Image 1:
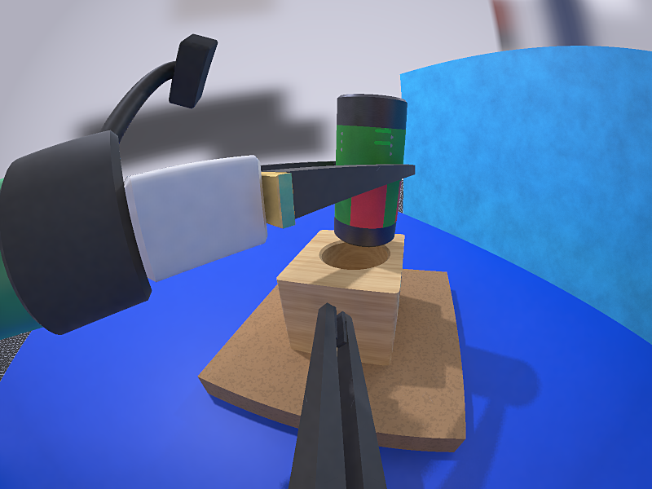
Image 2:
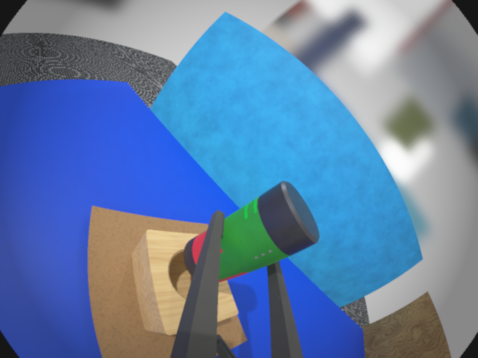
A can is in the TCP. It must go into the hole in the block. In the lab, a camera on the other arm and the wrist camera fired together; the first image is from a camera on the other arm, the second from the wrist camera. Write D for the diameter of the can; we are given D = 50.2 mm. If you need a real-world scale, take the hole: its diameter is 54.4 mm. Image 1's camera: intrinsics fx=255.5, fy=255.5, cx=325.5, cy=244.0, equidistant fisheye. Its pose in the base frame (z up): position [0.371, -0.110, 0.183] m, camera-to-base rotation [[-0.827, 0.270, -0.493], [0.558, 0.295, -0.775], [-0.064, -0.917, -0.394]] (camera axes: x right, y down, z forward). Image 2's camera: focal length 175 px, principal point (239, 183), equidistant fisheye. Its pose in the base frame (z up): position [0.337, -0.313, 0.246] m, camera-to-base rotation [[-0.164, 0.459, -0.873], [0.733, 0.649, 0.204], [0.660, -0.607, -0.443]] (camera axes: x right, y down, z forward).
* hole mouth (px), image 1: (354, 252)
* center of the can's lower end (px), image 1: (364, 233)
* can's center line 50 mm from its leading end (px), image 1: (368, 174)
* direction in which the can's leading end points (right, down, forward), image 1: [-0.01, 0.88, 0.47]
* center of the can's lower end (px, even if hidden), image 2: (203, 261)
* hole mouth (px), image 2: (194, 274)
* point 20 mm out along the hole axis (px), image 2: (205, 269)
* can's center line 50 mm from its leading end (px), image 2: (241, 243)
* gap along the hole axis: 13 mm
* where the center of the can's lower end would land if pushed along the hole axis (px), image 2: (197, 264)
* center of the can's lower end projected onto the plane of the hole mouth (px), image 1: (364, 247)
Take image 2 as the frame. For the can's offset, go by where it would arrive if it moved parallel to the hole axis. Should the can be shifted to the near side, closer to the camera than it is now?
Yes
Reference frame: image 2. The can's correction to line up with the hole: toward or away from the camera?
Toward
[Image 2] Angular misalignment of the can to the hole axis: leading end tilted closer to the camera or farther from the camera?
closer
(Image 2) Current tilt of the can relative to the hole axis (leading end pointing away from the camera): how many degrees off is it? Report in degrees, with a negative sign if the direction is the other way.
-4
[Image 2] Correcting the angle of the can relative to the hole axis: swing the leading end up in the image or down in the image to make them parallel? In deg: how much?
down, 5°
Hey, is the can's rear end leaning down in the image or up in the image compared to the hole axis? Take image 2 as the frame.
down
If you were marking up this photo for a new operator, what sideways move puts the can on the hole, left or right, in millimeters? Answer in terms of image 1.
Left, 8 mm
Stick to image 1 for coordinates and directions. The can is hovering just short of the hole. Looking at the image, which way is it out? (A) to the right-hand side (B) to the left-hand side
A
